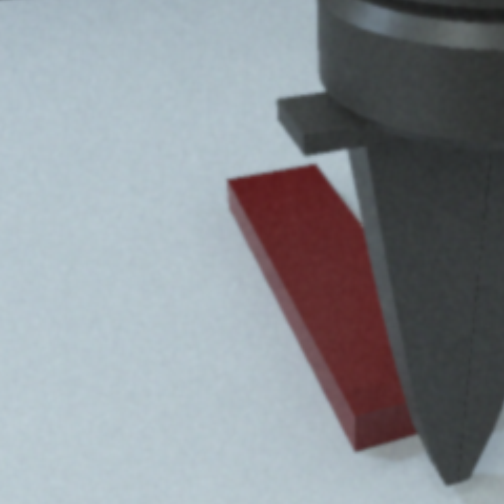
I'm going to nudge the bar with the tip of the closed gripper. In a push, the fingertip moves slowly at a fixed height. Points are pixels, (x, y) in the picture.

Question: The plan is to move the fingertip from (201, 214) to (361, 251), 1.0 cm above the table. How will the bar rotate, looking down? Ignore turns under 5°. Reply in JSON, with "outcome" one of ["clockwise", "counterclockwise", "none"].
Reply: {"outcome": "clockwise"}
